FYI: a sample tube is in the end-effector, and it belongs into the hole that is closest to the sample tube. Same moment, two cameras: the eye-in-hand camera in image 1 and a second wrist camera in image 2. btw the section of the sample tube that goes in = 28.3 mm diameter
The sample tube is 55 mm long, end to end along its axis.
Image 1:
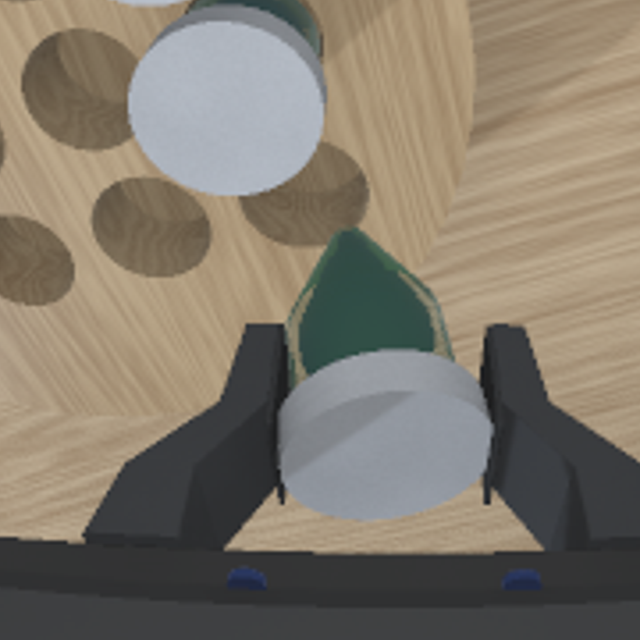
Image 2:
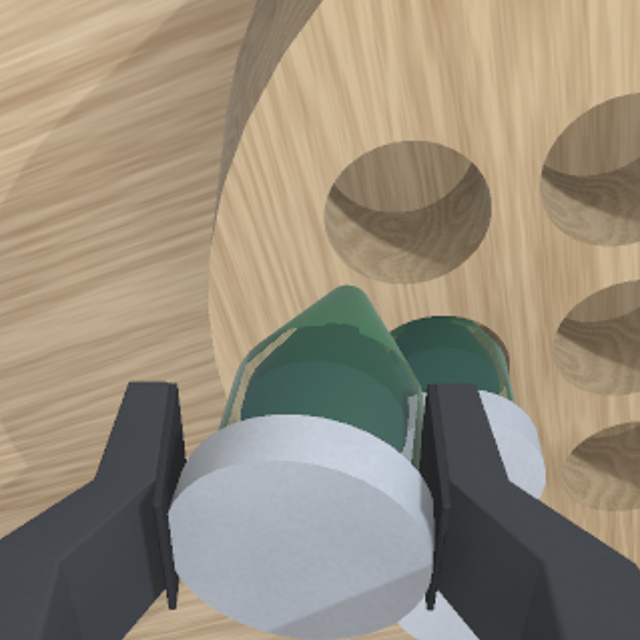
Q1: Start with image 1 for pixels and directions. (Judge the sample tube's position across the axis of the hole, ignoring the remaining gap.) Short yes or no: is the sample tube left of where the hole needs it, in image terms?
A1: No
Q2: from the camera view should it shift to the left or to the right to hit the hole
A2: to the left
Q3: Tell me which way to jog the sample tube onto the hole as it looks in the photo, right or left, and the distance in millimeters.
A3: Left, 11 millimeters
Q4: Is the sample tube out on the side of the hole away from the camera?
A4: No
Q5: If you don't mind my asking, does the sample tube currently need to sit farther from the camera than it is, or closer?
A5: farther
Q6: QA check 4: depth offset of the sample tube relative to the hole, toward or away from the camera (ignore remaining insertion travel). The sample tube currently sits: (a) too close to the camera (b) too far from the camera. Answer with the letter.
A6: a
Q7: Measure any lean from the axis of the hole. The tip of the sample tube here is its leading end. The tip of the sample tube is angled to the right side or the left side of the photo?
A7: It is angled to the left side.
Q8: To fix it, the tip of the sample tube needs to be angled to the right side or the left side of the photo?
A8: It needs to be angled to the right side.
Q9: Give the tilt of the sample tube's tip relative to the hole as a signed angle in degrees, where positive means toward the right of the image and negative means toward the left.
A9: -9°
